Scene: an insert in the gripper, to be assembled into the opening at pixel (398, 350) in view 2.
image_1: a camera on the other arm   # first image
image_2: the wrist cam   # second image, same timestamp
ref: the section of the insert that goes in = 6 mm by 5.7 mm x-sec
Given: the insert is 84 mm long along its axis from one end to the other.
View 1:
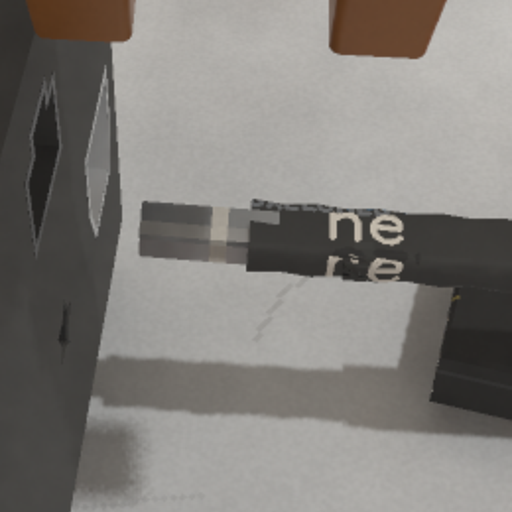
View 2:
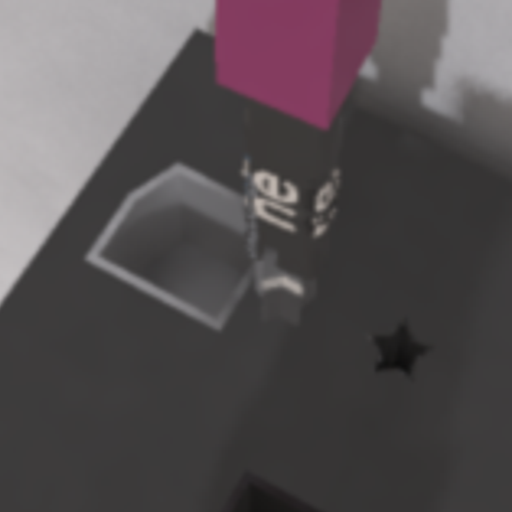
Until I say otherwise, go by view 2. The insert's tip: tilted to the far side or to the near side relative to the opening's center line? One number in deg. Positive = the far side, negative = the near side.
-2
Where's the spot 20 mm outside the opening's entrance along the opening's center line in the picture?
(417, 266)
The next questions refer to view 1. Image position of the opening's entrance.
(64, 329)
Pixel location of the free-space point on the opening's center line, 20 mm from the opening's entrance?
(261, 343)
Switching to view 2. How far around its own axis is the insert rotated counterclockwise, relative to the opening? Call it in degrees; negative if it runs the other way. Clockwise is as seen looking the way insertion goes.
+3
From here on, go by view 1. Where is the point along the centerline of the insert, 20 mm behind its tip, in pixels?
(331, 241)
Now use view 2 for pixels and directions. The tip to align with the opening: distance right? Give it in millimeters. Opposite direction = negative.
+12.0
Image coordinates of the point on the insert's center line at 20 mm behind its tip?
(289, 202)
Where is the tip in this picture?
(283, 302)
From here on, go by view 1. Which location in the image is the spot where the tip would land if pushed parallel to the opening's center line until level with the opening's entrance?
(79, 222)
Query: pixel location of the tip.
(141, 226)
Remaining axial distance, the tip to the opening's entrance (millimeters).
6.5 mm
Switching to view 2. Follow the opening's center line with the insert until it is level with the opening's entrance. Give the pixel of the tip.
(282, 328)
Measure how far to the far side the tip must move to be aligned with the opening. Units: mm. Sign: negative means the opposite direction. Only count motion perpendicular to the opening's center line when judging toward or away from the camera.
-0.6
